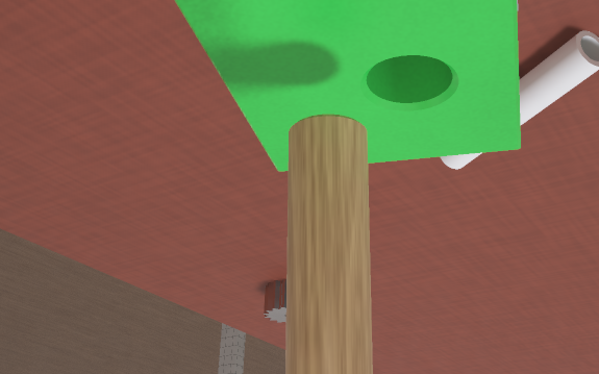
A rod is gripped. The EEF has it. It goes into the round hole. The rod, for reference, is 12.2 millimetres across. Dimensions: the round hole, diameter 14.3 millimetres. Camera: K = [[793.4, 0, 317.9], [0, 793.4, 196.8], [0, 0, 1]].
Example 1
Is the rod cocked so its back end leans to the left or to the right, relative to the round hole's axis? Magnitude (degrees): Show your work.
Tip at [327, 129]
30 mm back along its center line: [328, 321]
If it were straight, that would be at [323, 315]
The difference has a component of 3.9 px to the right
At about 7.11 px/mm, that's 3.9 / 7.11 = 0.5 mm
Its back end leans asin(0.5 / 30) = 1° that way, so its tip points to the left
Answer: right, 1 deg
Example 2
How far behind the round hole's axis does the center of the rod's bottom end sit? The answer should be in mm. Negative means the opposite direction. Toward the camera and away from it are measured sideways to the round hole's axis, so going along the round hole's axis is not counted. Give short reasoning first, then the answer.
Tip at [327, 129], round hole at [409, 84]
Gap along the axis ≈ 11.7 mm
Pushed straight in, it lands at [329, 67]
Its miss has a component of 18.6 px toward the viewer
Scale that way ≈ 3.53 px/mm
Offset = 18.6 / 3.53 = 5.3 mm
Answer: -5.3
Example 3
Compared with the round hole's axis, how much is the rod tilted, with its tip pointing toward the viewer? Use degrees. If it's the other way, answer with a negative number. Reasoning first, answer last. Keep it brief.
Tip at [327, 129]
30 mm back along its center line: [328, 321]
If it were straight, that would be at [323, 315]
The difference has a component of 7.3 px away from the viewer
At about 2.21 px/mm, that's 7.3 / 2.21 = 3.3 mm
Its back end leans asin(3.3 / 30) = 6° that way, so its tip points toward the viewer
Answer: 6
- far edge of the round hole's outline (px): [407, 107]
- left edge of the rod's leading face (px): [293, 130]
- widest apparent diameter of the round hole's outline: 86 px
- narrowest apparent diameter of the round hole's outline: 49 px
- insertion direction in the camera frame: [0.03, -0.90, 0.44]
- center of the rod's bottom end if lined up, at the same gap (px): [411, 145]
